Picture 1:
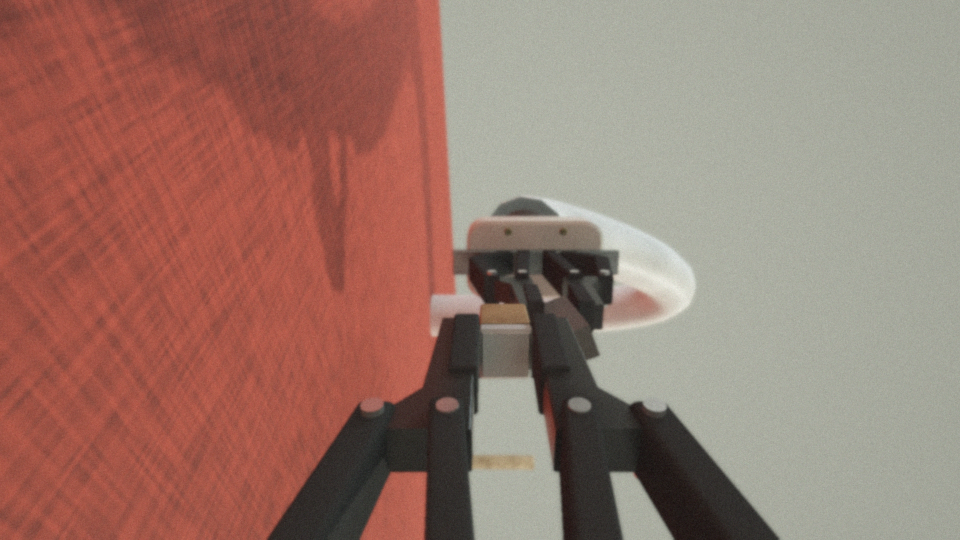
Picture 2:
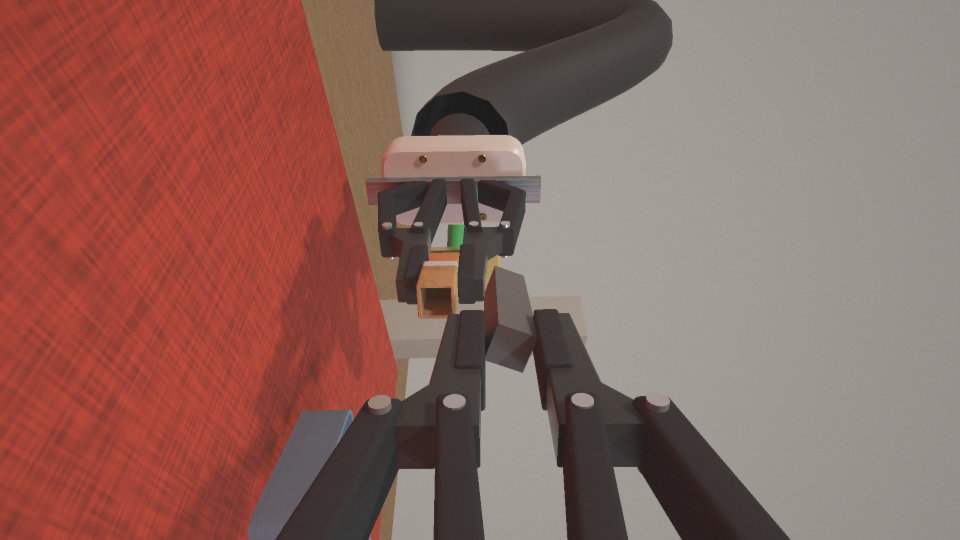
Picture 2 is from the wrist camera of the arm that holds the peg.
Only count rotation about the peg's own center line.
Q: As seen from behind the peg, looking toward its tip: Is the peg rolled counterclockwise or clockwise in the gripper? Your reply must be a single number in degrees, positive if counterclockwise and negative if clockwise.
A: -21
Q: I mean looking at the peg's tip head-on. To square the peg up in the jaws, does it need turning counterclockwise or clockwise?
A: Clockwise
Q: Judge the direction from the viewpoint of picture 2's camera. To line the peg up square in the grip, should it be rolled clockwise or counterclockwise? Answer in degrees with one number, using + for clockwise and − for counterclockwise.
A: -21
